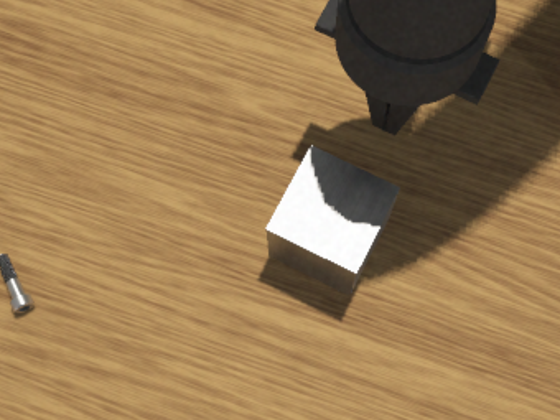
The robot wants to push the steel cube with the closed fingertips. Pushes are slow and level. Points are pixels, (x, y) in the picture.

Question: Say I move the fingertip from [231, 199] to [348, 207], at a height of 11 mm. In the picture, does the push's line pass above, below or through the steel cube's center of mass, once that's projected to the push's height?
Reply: Above it

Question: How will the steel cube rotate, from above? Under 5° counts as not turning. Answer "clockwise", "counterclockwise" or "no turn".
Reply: clockwise
